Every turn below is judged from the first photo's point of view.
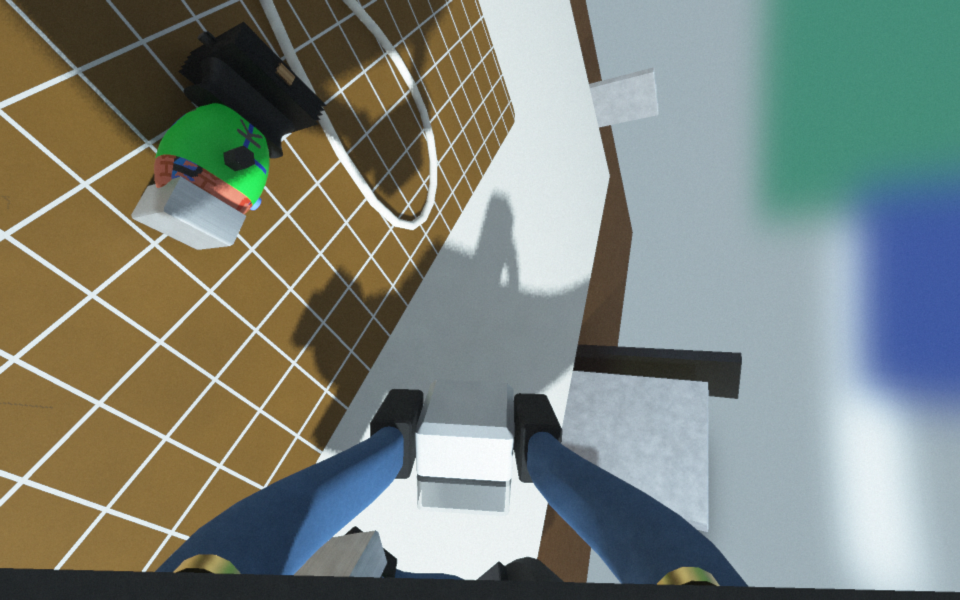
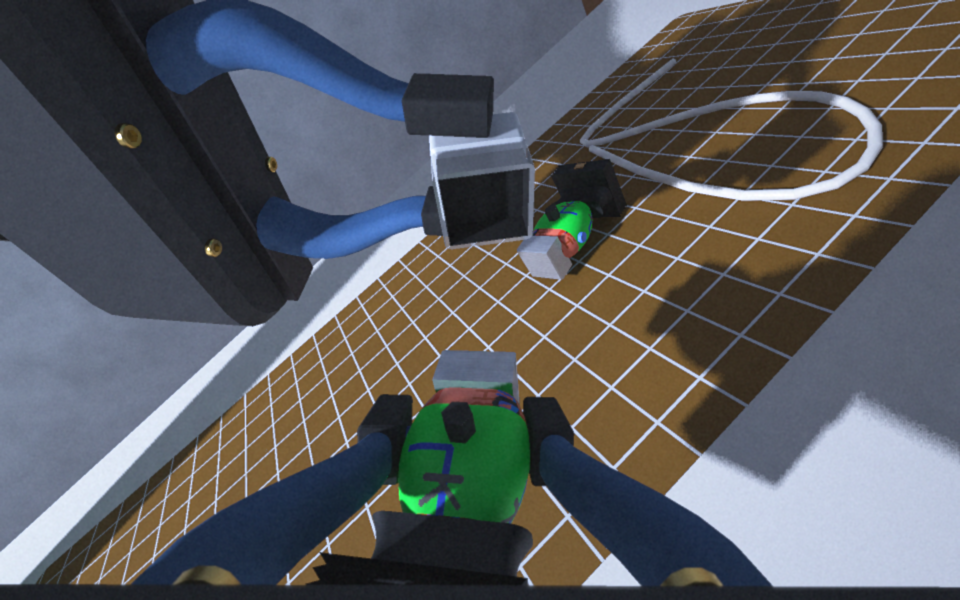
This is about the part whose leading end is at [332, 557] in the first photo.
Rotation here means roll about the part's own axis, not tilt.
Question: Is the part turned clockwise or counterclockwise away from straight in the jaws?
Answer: Clockwise
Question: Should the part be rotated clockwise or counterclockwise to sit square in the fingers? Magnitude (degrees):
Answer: 7.8° counterclockwise
